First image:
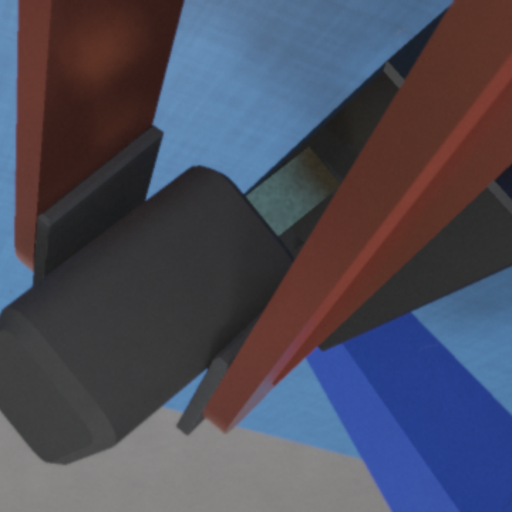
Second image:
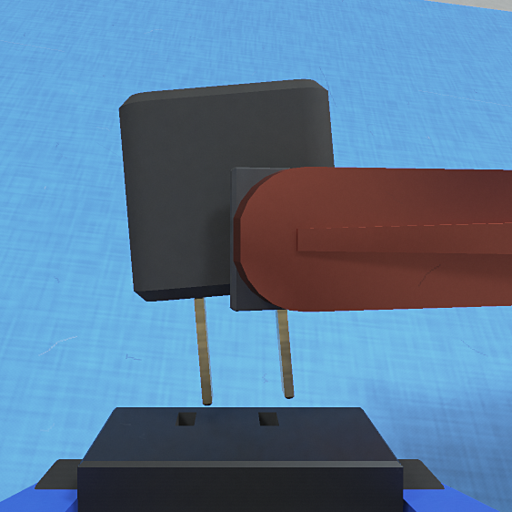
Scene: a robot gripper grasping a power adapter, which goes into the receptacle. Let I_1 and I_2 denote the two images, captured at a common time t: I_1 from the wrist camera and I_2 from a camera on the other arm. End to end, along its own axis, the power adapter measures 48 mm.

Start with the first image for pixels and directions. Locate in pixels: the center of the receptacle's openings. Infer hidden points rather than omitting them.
(306, 207)

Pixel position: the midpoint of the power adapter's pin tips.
(296, 189)

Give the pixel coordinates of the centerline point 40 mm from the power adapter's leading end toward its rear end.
(75, 366)

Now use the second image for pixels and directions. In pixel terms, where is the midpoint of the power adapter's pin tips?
(248, 398)

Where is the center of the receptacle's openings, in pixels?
(227, 418)

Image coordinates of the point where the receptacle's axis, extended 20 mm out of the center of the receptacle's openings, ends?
(227, 289)

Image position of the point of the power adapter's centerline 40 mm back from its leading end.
(227, 147)

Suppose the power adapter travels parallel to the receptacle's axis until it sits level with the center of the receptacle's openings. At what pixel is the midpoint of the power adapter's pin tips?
(248, 413)

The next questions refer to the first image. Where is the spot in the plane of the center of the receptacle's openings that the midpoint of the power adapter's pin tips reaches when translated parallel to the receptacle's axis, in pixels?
(307, 180)

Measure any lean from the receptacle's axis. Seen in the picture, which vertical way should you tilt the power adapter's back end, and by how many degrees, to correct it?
Down, 3°

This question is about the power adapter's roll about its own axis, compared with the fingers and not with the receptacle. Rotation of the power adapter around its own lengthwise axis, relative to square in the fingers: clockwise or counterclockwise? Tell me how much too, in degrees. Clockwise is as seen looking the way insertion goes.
Clockwise, 17°

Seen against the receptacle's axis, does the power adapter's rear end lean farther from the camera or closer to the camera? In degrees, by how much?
Farther, 5°

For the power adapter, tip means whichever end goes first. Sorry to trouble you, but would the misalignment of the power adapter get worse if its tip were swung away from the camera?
No

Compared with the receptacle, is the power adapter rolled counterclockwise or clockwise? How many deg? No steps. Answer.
0°

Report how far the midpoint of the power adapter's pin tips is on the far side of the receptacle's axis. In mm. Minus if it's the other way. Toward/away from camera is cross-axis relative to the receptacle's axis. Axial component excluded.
-3.4

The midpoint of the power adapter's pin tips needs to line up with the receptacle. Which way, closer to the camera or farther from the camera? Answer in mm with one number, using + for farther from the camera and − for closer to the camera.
3.4

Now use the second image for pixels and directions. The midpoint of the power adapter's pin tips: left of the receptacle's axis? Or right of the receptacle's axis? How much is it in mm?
Right, 3.3 mm

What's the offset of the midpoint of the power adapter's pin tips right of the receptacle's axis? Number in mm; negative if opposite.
3.3
